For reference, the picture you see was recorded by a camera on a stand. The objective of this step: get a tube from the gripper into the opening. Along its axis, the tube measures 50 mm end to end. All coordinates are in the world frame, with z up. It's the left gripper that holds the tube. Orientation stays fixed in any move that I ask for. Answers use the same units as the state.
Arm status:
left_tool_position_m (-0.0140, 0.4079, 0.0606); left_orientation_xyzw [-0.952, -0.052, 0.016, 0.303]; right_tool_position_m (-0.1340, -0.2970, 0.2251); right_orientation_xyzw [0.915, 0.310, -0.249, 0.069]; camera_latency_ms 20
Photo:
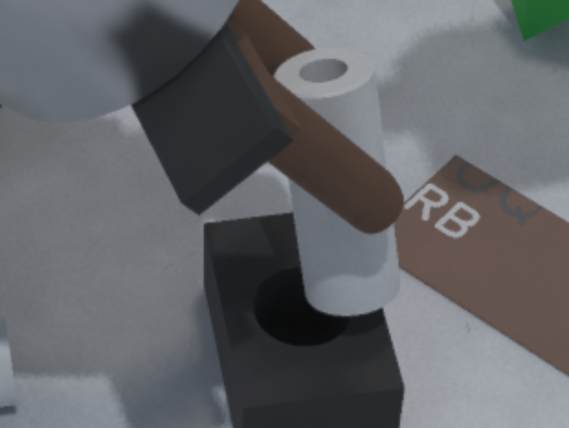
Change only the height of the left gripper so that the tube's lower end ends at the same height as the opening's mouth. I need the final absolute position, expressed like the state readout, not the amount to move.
(-0.0140, 0.4079, 0.0525)

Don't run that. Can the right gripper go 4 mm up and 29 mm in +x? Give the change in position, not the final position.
(0.0290, 0.0000, 0.0040)
